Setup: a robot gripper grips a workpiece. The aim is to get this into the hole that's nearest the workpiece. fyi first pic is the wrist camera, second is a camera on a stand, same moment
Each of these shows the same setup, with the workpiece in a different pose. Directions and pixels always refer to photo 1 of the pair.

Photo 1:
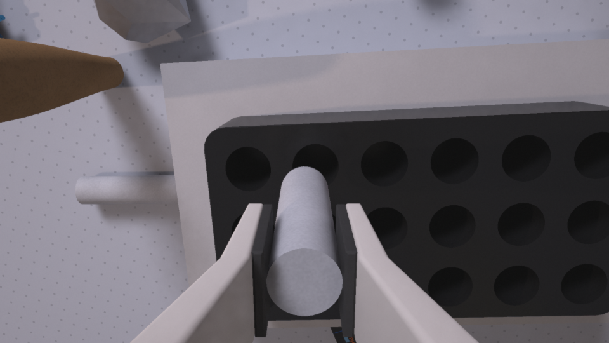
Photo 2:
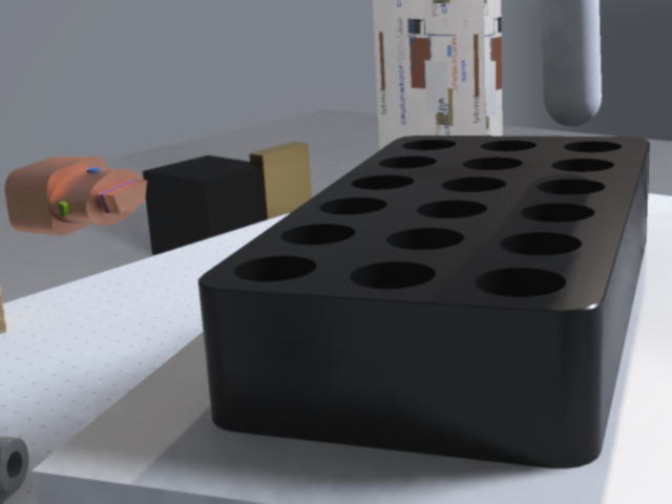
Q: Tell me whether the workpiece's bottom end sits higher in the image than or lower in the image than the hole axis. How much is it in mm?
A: Lower, 3 mm

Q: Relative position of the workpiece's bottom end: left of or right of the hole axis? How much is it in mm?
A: Left, 4 mm

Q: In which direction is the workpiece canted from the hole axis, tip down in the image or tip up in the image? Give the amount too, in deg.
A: Up, 2°

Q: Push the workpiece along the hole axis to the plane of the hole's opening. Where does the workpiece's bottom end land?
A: (305, 175)

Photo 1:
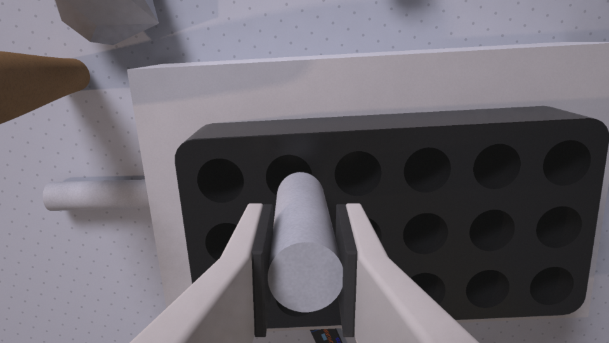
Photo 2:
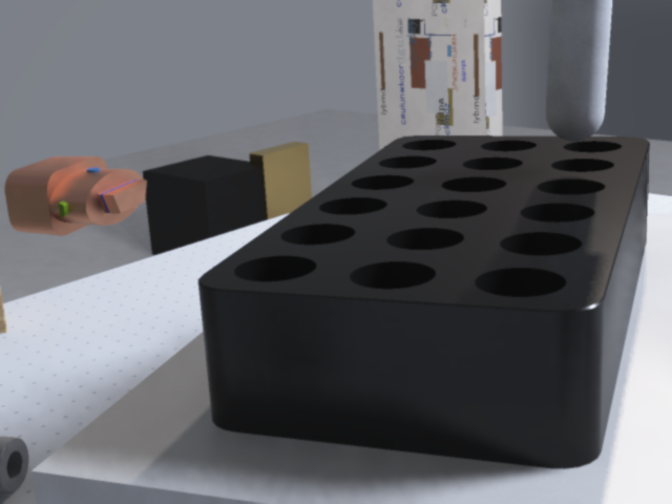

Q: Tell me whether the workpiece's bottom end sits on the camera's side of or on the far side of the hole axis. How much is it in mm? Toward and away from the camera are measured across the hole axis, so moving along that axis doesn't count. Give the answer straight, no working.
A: Far side, 2 mm

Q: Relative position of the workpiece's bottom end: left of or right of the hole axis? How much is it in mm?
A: Right, 4 mm

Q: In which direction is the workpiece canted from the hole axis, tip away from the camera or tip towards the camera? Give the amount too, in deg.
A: Away, 3°

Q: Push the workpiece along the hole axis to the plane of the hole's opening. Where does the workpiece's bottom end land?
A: (300, 182)

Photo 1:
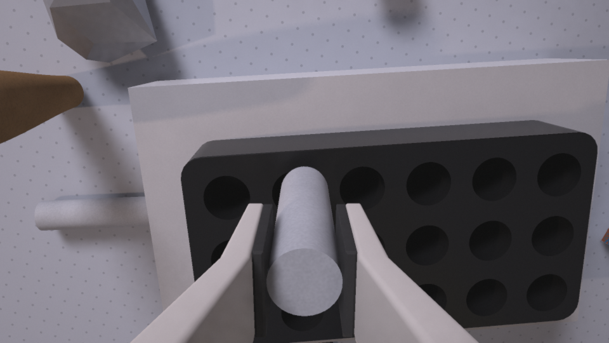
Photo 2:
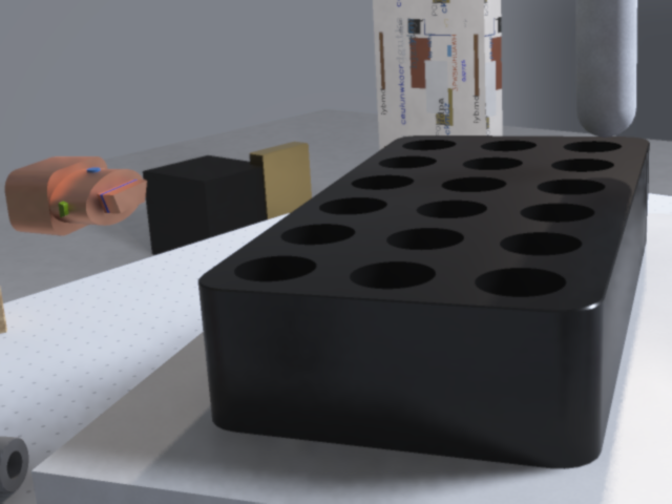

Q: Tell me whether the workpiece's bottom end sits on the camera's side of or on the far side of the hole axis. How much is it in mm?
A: Camera's side, 7 mm

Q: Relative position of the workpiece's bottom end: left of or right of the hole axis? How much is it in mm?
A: Right, 4 mm

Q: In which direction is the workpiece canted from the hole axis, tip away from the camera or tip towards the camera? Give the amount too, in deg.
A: Towards, 1°

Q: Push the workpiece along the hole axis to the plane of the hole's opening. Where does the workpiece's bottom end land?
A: (303, 176)

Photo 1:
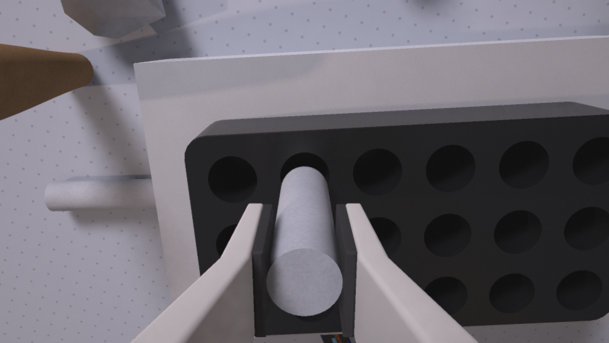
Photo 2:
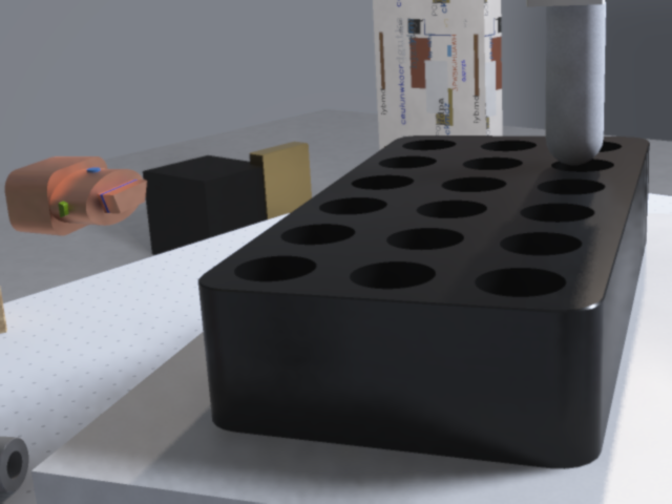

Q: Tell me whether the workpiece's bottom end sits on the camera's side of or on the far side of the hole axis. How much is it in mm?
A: Far side, 3 mm

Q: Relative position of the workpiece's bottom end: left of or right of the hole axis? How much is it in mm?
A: 0 mm

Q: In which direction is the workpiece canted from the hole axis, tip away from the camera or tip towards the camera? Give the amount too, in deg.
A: 0°

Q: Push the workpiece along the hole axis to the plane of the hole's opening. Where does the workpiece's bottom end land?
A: (304, 182)

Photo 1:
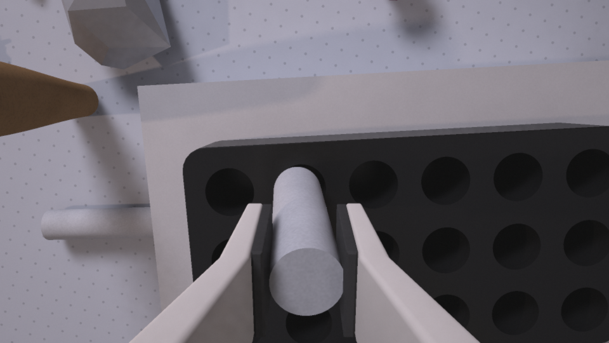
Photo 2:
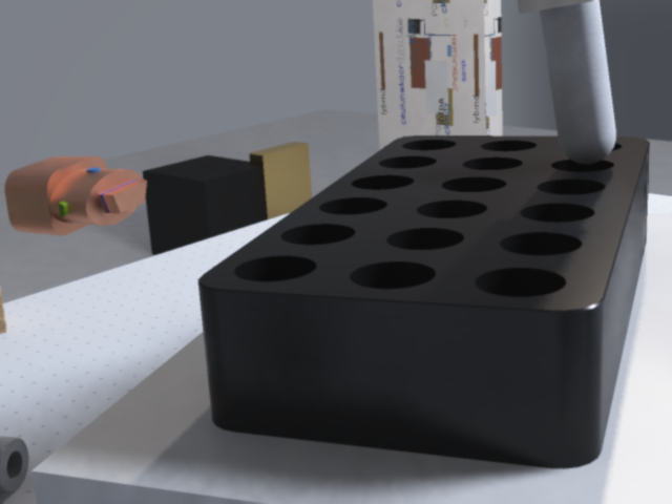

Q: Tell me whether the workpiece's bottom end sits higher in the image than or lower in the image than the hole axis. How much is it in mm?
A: Higher, 2 mm

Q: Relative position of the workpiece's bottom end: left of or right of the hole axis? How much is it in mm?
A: Left, 2 mm

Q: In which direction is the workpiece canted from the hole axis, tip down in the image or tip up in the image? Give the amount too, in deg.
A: Up, 8°

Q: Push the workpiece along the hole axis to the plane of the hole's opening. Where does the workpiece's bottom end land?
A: (296, 183)
